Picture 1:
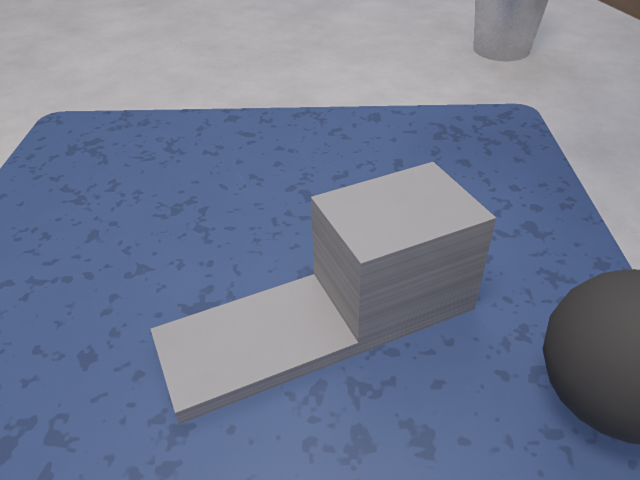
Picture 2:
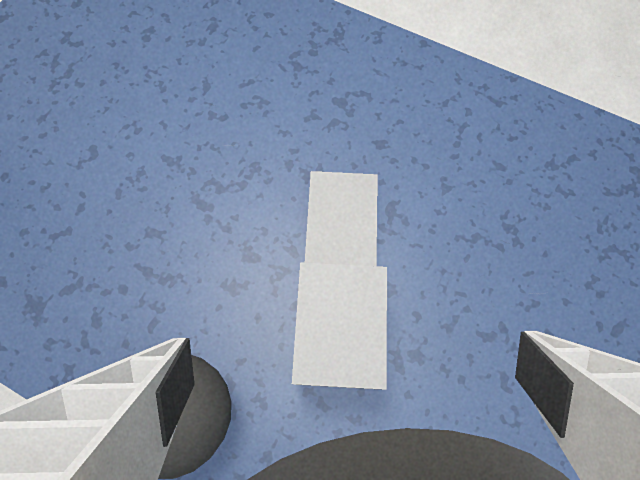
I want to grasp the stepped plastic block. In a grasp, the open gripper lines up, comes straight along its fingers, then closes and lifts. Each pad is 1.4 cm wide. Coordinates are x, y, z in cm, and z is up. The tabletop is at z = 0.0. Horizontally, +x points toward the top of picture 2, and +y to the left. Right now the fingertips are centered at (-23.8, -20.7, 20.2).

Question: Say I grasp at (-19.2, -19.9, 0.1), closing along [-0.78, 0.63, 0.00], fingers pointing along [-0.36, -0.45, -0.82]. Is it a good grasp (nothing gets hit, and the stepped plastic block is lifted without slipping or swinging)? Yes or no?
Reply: No
